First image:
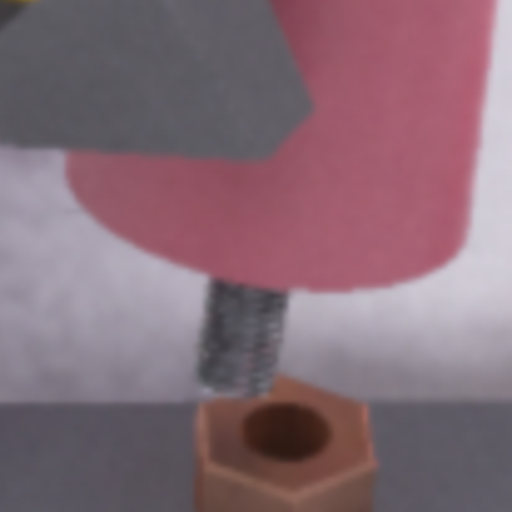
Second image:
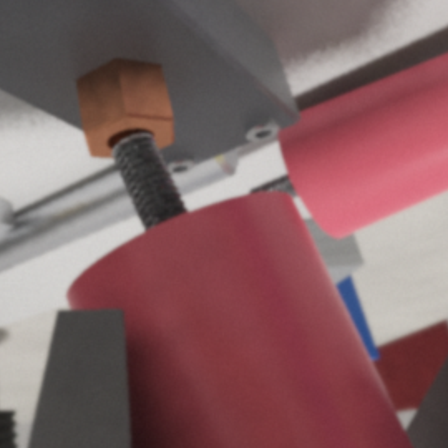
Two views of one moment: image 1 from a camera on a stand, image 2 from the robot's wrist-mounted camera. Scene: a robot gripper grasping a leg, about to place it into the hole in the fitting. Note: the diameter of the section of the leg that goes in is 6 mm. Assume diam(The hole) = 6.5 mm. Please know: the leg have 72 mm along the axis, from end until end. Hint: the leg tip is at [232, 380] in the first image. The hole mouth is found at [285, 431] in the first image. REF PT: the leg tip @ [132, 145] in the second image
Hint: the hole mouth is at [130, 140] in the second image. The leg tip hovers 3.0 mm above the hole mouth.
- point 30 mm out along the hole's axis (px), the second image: [174, 379]
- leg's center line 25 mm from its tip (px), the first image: [289, 62]
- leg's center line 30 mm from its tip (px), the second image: [241, 387]
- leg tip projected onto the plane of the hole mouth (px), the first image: [231, 412]
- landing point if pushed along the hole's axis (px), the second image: [128, 125]
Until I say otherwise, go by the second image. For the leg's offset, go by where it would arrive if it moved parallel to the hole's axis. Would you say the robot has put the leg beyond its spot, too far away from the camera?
No
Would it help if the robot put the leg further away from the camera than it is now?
Yes
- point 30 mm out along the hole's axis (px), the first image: [305, 88]
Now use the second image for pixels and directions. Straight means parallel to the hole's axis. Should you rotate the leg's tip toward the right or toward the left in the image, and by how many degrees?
Toward the right, 13°
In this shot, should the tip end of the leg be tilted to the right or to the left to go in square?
It should be tilted to the right.
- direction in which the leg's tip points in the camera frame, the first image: [-0.09, 0.89, 0.44]
